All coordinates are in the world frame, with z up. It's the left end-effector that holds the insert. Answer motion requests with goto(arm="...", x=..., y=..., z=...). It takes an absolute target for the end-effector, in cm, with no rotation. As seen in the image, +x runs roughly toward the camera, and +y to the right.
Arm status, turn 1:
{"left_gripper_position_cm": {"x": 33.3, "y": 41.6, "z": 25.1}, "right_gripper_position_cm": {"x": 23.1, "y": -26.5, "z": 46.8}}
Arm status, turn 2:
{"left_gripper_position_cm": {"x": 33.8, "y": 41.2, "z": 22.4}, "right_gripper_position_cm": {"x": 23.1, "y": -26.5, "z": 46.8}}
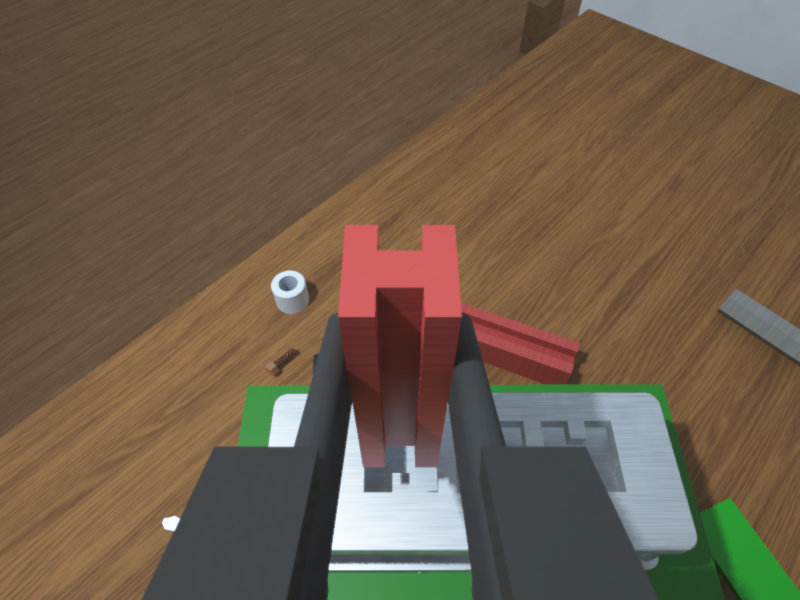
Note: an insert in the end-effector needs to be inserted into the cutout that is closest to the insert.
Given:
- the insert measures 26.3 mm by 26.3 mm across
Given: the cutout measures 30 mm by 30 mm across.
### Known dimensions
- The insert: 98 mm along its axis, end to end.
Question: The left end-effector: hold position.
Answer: goto(arm="left", x=33.8, y=41.2, z=22.4)

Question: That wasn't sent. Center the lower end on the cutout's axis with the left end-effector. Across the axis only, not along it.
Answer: goto(arm="left", x=33.6, y=41.2, z=22.4)
